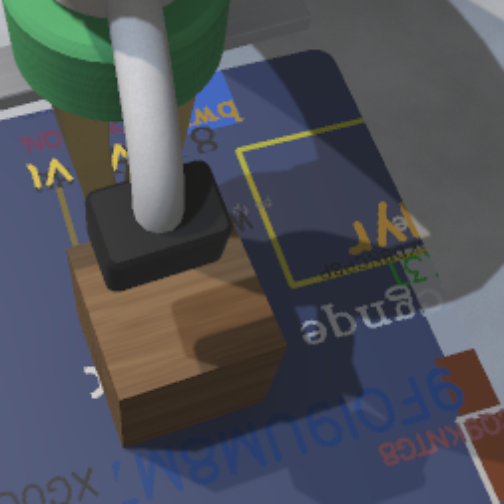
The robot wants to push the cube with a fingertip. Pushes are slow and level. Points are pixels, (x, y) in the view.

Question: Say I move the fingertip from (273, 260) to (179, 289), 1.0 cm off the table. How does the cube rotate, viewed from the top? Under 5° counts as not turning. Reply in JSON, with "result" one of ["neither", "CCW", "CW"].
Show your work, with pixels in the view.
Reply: In the view, it goes mostly left.
The center of mass is at (171, 329). Projected to the push's height, it's at (169, 350).
The push's line passes above the center of mass.
Pushing left, above the center of mass, turns it counterclockwise.
Answer: {"result": "CCW"}
